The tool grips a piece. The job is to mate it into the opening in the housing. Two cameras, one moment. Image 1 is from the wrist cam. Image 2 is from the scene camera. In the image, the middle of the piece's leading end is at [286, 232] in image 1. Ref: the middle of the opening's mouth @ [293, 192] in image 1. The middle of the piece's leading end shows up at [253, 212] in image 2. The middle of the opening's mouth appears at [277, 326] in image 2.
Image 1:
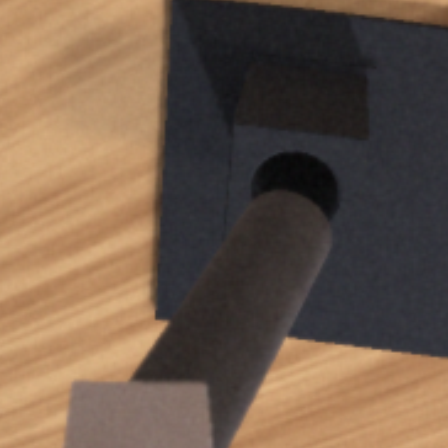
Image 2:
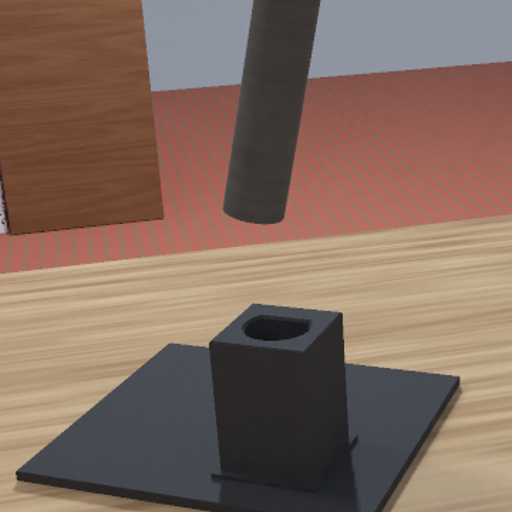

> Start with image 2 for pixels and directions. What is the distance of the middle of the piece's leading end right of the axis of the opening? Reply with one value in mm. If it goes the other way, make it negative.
-3.9
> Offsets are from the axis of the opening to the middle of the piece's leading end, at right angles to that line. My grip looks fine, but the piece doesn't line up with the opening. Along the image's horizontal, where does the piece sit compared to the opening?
To the left of it.
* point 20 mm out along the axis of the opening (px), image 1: [287, 239]
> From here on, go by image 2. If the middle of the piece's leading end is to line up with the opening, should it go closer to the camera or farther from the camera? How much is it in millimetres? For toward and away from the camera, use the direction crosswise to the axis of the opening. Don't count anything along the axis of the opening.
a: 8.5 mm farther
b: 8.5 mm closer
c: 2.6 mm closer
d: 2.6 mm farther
a
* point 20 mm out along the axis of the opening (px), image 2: [272, 256]
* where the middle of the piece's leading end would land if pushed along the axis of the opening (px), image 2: [263, 340]
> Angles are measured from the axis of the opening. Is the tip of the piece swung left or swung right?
It's swung left.
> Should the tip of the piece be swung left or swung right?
It should be swung right.
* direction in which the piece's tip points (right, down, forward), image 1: [0.39, -0.49, 0.77]
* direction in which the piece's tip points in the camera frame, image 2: [-0.19, 0.92, 0.35]
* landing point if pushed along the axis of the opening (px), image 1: [297, 150]
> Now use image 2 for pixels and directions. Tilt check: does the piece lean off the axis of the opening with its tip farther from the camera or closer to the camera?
farther
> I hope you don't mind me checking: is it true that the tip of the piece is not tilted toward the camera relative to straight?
Yes
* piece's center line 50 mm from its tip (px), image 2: [284, 16]
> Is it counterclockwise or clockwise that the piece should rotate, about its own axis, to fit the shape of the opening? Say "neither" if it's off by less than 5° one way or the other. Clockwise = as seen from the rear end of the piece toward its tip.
neither
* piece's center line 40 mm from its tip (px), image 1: [202, 374]
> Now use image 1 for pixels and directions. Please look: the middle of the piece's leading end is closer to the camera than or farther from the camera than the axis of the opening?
closer
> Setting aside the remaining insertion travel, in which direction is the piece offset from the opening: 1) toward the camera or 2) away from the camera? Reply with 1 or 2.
1
